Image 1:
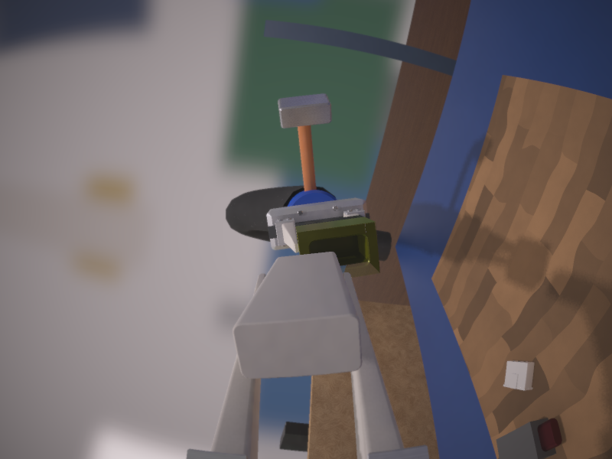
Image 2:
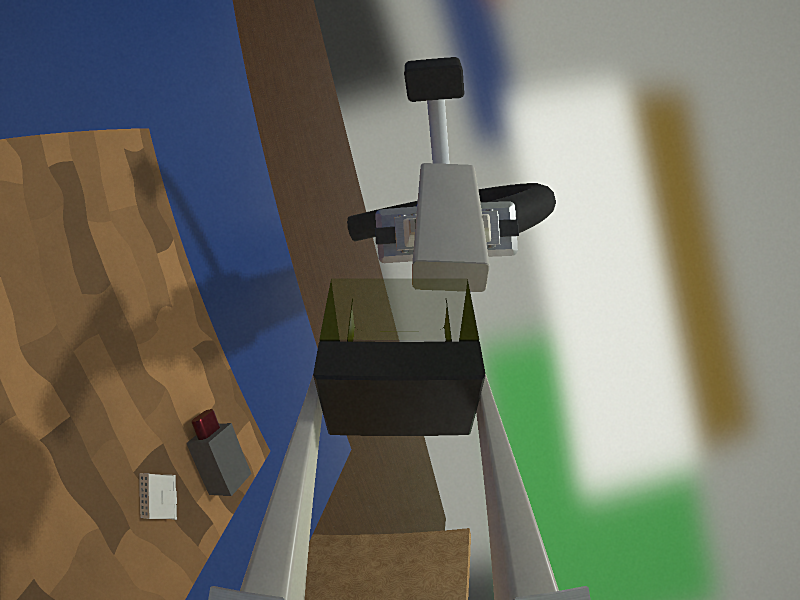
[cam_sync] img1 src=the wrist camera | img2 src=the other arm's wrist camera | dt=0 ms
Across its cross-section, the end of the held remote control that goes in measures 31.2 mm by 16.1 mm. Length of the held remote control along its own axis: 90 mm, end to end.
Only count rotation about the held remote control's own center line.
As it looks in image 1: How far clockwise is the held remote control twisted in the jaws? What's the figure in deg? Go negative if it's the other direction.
-6
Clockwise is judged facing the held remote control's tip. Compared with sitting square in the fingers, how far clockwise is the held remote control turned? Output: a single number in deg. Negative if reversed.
6
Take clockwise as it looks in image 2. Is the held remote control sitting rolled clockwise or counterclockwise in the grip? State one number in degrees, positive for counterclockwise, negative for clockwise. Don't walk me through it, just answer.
-6
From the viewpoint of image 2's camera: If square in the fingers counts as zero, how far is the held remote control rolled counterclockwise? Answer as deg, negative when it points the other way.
-6
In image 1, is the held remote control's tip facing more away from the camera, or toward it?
away
